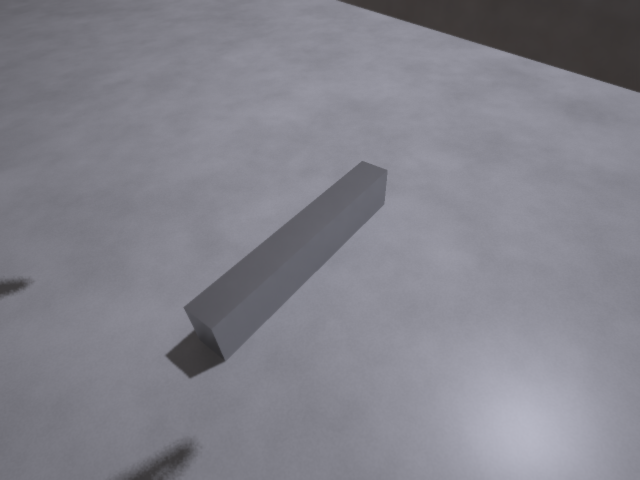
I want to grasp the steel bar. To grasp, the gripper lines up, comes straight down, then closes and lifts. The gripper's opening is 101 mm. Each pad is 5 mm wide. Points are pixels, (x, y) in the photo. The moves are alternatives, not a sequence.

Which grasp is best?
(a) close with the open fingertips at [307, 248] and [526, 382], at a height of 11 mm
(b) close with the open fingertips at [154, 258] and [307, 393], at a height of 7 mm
(b)
